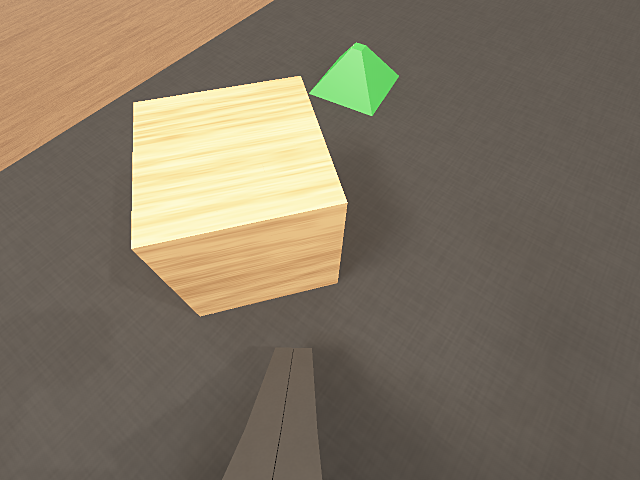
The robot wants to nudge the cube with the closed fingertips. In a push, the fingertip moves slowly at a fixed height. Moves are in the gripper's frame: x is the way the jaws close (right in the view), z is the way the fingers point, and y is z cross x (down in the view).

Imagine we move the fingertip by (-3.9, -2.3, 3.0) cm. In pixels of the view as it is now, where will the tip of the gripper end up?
(208, 266)

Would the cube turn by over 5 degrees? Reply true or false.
true
